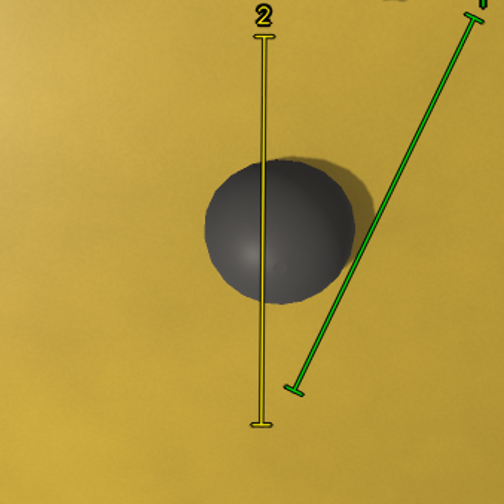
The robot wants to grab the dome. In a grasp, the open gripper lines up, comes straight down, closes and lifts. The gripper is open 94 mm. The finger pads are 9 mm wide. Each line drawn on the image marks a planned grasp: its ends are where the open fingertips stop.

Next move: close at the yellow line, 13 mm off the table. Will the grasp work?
No.
